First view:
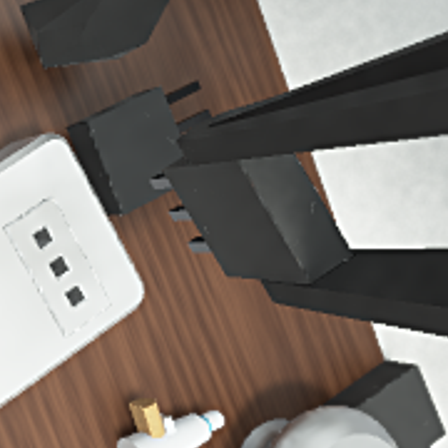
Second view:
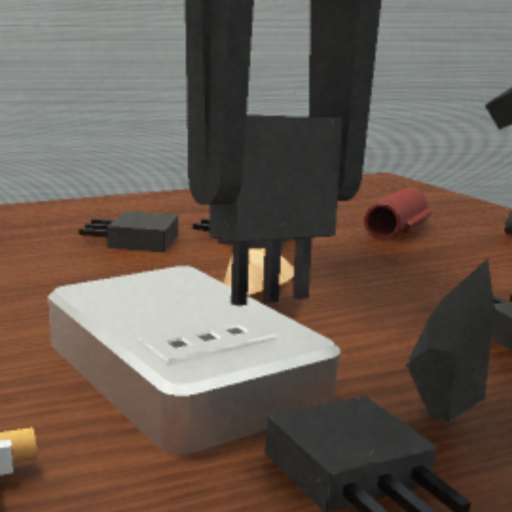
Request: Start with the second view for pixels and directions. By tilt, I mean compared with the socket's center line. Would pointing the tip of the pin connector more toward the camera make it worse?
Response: Yes
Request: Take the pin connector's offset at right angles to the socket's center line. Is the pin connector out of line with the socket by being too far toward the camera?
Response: Yes
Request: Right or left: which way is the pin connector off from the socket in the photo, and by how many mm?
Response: Right, 13.3 mm
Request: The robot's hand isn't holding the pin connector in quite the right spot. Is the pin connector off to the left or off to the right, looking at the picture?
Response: It's off to the right.
